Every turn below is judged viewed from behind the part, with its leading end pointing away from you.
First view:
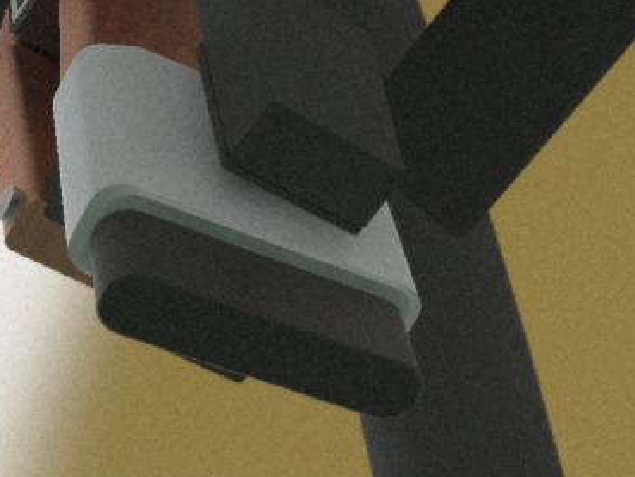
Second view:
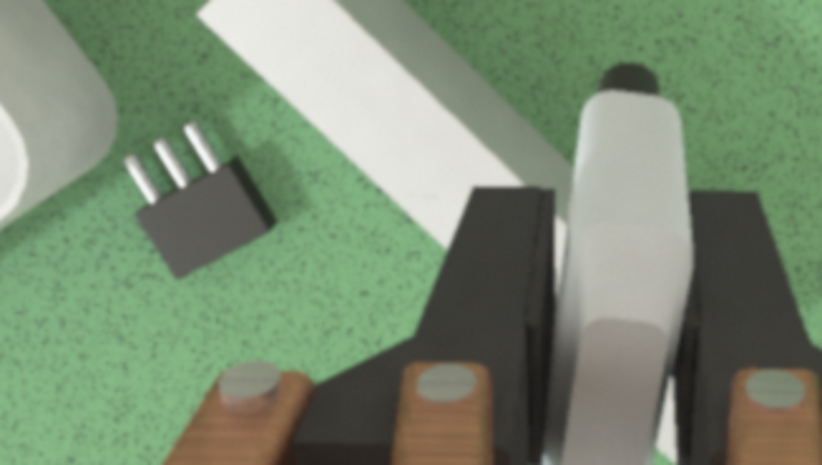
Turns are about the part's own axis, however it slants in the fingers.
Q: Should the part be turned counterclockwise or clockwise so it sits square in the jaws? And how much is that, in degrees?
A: 7° counterclockwise
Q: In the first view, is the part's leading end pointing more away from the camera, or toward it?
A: Toward
